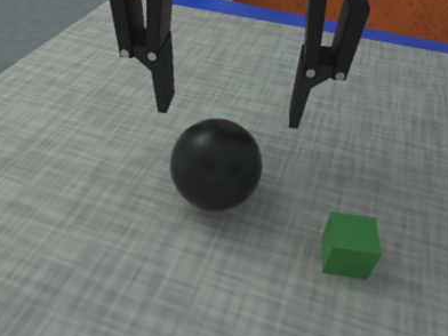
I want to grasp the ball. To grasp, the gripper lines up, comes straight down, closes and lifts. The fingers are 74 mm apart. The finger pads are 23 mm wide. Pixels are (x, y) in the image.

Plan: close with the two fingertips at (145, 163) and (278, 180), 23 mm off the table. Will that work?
Yes.
